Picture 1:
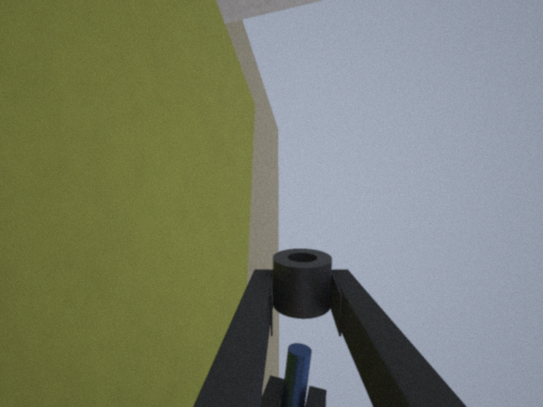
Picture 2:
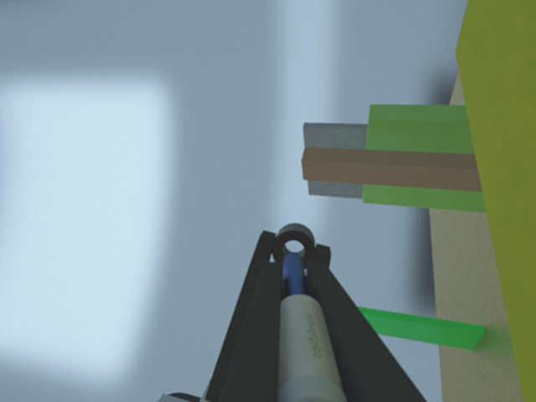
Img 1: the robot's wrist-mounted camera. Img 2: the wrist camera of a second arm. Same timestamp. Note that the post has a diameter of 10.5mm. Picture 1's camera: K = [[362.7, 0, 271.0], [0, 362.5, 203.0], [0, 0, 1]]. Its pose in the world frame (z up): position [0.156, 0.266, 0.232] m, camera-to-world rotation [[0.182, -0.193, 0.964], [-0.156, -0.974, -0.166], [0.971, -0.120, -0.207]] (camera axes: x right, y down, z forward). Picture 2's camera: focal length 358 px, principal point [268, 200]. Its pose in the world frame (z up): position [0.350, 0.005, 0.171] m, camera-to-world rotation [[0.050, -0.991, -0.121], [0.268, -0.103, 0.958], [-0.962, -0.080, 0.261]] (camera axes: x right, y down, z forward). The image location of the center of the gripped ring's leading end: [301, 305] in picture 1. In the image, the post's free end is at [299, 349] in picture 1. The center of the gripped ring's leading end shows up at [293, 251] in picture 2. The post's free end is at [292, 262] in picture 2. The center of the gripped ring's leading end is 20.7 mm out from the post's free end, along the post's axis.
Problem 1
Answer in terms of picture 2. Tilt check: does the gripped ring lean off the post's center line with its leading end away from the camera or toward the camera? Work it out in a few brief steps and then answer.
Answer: Leading end at [293, 251]
20 mm back along its center line: [295, 242]
If it were straight, that would be at [291, 240]
The difference has a component of 2.5 px away from the camera
At about 1.57 px/mm, that's 2.5 / 1.57 = 1.6 mm
Its tail end leans asin(1.6 / 20) = 5° that way, so its leading end points toward the camera
=> toward
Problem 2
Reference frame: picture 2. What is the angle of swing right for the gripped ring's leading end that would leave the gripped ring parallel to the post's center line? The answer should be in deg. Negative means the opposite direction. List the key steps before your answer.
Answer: Leading end at [293, 251]
20 mm back along its center line: [295, 242]
If it were straight, that would be at [291, 240]
The difference has a component of 2.8 px right
At about 1.64 px/mm, that's 2.8 / 1.64 = 1.7 mm
Its tail end leans asin(1.7 / 20) = 5° that way, so its leading end points left
=> 5
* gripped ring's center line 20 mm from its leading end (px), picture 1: [302, 260]
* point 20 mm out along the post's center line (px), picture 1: [305, 306]
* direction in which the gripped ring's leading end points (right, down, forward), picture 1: [0.00, 0.98, 0.18]
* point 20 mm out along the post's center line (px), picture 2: [290, 249]
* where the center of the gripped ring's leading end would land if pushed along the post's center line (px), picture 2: [295, 265]
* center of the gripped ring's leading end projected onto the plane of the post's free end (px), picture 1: [296, 350]
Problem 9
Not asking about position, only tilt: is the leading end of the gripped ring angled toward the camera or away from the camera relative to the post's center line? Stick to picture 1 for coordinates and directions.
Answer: away
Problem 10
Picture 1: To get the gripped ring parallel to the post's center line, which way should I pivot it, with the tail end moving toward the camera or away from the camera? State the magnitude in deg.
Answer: away, 3°
